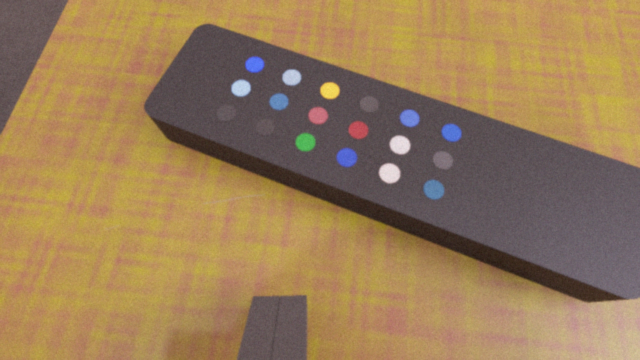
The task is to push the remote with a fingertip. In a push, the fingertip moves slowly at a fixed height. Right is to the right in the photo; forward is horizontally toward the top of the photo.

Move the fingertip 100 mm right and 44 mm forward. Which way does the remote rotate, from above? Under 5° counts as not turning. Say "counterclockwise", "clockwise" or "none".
counterclockwise
